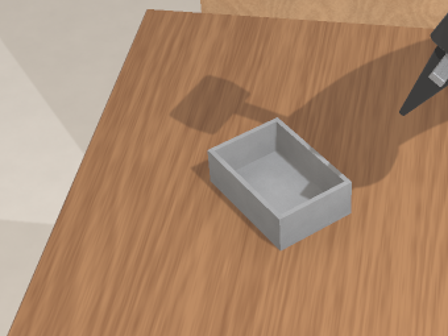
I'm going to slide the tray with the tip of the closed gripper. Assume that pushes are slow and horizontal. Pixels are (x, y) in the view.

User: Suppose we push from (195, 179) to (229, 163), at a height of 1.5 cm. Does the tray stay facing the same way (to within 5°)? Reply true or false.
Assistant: false
